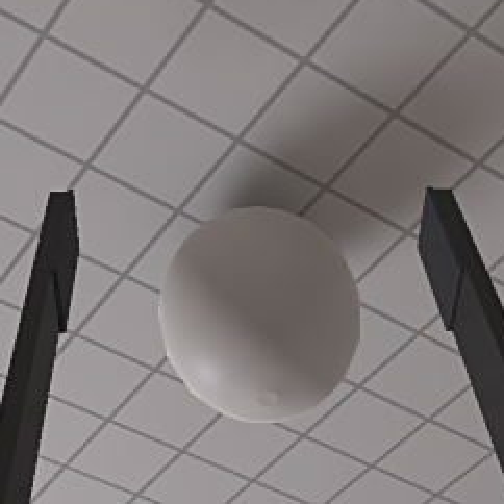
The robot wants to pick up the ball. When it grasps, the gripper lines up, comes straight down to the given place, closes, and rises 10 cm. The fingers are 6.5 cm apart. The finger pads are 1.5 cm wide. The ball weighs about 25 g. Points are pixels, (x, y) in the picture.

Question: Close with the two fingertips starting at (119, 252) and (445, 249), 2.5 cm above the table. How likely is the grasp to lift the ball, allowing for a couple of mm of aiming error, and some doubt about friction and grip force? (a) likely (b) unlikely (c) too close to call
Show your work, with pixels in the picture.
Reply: Way in: clear.
The fingers overlap it by 1.3 cm from their tips.
They meet a corner or a slope.
That's too steep for friction to hold.
Answer: b
